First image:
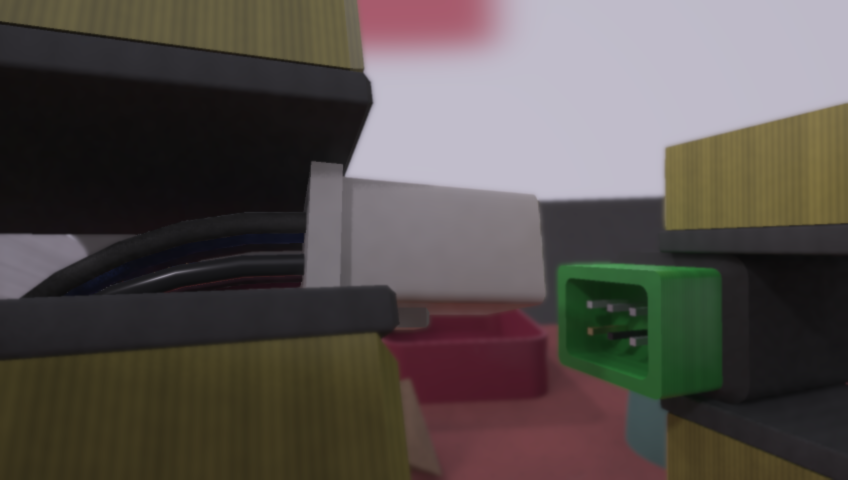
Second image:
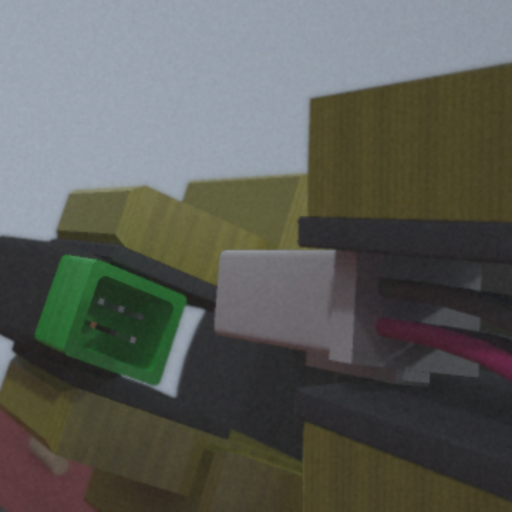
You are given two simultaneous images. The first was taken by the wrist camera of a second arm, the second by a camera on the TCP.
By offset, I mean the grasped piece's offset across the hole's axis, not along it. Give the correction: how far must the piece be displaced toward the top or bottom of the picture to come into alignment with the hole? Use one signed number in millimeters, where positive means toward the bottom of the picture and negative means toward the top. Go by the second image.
+6.4 mm

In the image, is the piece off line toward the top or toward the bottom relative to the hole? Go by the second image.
Toward the top

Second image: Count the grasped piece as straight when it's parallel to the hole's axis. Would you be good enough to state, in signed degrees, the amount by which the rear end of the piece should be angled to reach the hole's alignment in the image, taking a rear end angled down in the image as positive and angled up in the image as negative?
+4°

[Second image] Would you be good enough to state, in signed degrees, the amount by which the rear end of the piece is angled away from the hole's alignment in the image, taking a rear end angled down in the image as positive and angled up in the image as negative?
-4°

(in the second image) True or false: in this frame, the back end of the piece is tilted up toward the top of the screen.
True

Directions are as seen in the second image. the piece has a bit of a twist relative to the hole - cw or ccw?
ccw

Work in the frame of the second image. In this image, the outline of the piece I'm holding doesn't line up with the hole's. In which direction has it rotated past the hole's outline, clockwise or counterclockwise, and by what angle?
Counterclockwise, 13°.

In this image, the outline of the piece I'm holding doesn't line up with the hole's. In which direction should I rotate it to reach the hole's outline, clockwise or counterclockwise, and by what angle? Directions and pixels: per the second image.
Clockwise, 13°.

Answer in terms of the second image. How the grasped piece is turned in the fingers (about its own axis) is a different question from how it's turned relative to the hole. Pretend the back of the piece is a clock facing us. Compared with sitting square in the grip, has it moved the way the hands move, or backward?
It has moved the way the hands move, 8°.

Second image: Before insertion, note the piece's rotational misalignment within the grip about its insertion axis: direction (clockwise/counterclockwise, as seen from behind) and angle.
Clockwise, 8°

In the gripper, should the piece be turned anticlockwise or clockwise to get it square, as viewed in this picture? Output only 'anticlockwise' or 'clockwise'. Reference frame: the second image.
anticlockwise

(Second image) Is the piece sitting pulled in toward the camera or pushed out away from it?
Pushed out away from the camera, 5.2 mm.

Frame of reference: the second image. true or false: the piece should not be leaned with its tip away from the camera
true

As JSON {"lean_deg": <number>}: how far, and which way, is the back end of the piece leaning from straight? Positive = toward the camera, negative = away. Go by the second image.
{"lean_deg": 4}
